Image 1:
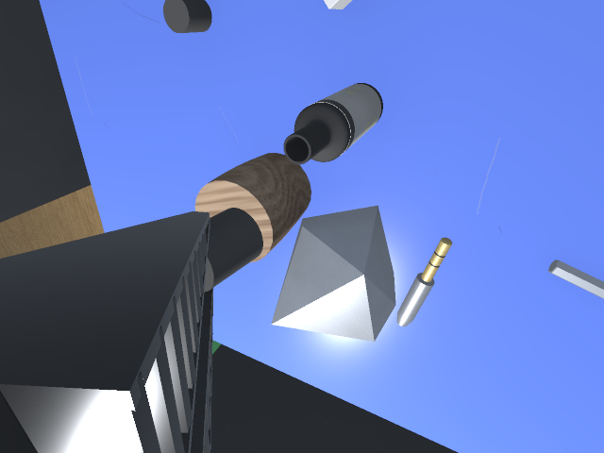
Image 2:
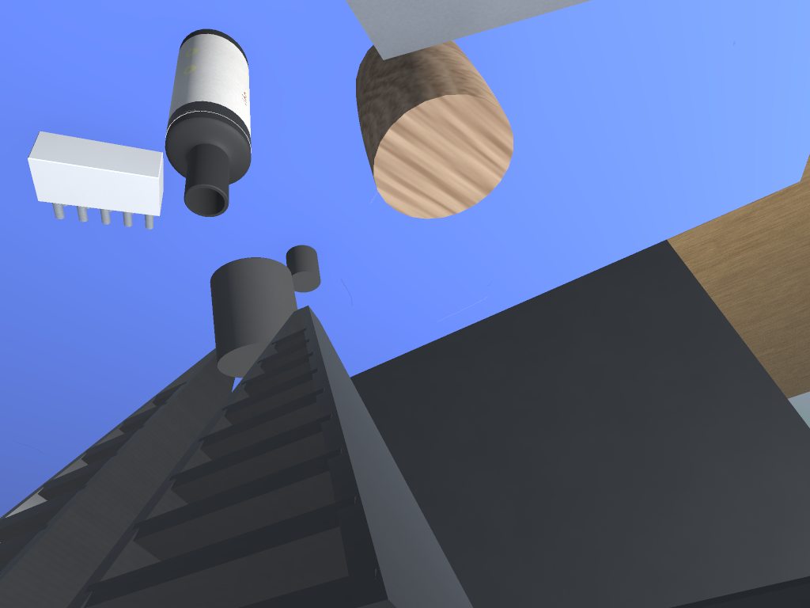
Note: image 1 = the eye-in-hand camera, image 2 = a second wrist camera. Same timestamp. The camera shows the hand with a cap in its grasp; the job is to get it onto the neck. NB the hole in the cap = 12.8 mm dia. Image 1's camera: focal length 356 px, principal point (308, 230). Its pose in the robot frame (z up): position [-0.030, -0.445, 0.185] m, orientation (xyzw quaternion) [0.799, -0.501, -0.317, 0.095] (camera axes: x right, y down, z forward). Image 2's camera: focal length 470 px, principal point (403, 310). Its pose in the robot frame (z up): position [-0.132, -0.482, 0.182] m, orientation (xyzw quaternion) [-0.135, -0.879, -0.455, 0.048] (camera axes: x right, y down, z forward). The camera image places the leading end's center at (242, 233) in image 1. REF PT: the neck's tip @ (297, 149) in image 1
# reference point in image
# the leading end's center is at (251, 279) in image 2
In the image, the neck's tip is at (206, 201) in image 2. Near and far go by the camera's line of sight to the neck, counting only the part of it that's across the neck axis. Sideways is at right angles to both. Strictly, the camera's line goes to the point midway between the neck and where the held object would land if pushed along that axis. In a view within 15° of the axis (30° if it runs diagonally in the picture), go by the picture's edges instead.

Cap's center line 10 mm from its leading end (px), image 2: (257, 320)
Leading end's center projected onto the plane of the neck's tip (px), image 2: (249, 174)
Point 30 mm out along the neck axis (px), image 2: (201, 287)
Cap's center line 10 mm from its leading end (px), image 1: (216, 248)
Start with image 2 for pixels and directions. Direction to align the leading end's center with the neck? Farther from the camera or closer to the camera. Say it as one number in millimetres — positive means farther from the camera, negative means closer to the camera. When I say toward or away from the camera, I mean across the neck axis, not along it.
10.3
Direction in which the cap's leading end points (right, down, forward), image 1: [0.55, -0.40, 0.73]
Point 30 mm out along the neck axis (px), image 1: (251, 180)
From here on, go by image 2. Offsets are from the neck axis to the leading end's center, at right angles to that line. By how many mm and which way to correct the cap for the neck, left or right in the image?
10.3 mm left
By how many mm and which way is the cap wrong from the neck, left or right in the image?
10.3 mm right
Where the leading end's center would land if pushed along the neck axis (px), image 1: (296, 187)
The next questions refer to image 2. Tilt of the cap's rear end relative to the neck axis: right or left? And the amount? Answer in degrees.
5° right
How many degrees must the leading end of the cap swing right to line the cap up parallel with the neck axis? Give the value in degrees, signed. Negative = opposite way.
5
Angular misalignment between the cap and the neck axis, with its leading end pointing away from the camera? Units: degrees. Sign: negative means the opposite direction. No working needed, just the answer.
-8
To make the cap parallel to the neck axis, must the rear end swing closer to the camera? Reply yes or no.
Yes
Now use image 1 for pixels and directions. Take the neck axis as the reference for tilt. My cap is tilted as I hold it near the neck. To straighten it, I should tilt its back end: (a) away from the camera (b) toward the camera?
b
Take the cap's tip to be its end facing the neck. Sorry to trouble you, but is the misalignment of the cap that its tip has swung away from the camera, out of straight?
No
